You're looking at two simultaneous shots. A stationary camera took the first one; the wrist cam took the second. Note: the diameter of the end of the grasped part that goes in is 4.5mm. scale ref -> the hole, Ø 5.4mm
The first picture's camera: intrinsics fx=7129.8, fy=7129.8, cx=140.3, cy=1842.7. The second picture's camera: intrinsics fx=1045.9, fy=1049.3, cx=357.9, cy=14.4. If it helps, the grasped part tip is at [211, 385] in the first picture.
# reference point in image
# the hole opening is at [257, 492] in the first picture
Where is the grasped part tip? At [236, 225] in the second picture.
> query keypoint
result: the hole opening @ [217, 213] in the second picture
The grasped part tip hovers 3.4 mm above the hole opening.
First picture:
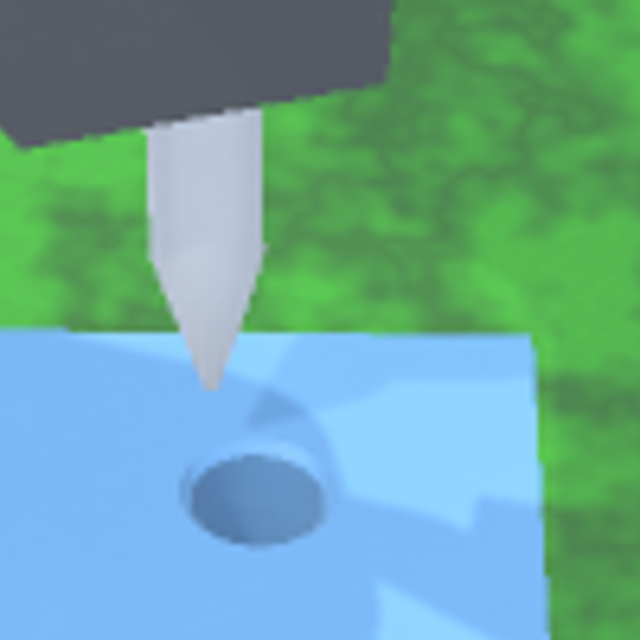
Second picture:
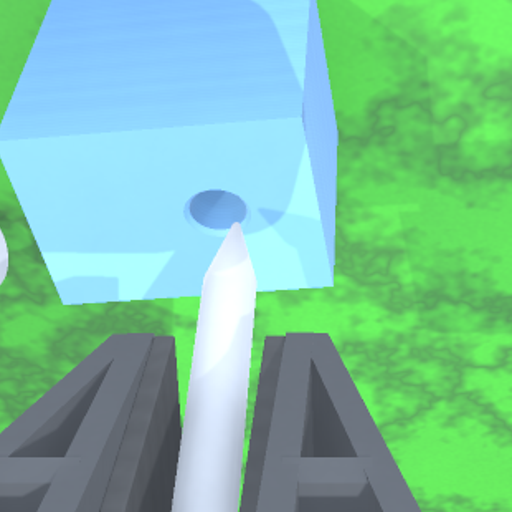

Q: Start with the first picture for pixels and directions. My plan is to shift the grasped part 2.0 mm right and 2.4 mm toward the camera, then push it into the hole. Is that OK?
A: Not yet. Swing the grasped part's tail end 3° right, pivoting on its tip. Then make that move, and push it straight in.
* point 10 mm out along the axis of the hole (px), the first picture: [265, 301]
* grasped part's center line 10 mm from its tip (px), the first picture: [205, 187]
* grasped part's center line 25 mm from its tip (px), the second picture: [208, 480]
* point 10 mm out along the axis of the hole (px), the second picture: [204, 300]
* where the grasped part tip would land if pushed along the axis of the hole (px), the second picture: [240, 197]
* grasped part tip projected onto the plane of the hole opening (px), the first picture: [209, 449]
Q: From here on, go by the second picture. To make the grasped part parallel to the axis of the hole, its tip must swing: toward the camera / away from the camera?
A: toward
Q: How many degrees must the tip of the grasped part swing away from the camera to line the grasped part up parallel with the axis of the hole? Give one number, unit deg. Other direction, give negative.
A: -3
